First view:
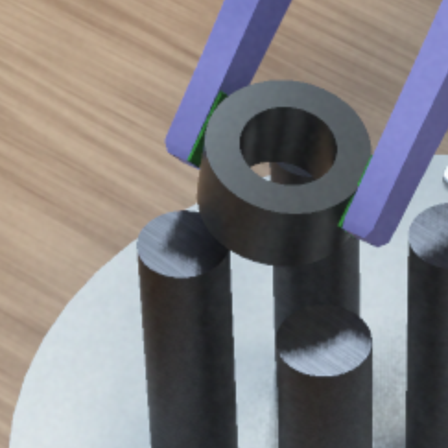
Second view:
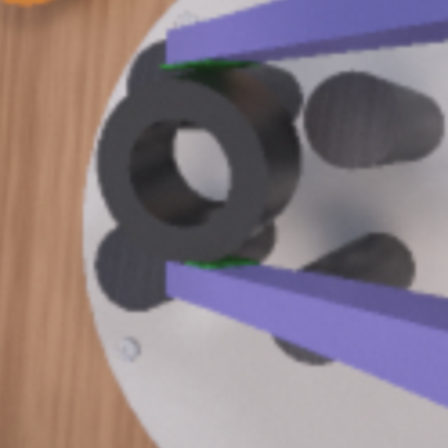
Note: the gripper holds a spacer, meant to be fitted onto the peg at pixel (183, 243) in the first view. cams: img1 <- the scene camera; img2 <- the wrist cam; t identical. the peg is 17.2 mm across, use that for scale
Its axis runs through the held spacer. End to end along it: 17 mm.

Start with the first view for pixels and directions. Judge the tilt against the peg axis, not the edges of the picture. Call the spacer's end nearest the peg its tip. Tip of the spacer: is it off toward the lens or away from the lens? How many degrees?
Away from the lens, 9°
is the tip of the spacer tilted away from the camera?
yes
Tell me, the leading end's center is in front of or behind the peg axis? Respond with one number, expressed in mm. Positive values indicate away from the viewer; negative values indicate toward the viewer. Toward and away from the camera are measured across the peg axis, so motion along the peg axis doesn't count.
+3.6
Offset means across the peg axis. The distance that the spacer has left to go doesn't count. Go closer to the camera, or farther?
Closer.
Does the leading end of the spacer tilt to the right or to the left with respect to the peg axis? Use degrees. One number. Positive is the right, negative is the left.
-7
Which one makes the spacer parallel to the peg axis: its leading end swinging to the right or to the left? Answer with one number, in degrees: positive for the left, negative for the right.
-7
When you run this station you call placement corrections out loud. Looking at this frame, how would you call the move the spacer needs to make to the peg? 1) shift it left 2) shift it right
1
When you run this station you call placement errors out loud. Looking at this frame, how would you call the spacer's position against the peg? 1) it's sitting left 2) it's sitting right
2
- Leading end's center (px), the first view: [278, 200]
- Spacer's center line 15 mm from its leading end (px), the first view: [287, 151]
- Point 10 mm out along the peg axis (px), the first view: [181, 205]
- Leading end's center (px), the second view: [220, 152]
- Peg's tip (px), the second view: [167, 85]
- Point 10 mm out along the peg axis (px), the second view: [144, 81]
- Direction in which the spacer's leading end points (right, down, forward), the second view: [0.41, -0.19, 0.89]
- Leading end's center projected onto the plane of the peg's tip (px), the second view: [233, 152]
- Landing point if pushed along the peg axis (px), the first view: [278, 225]
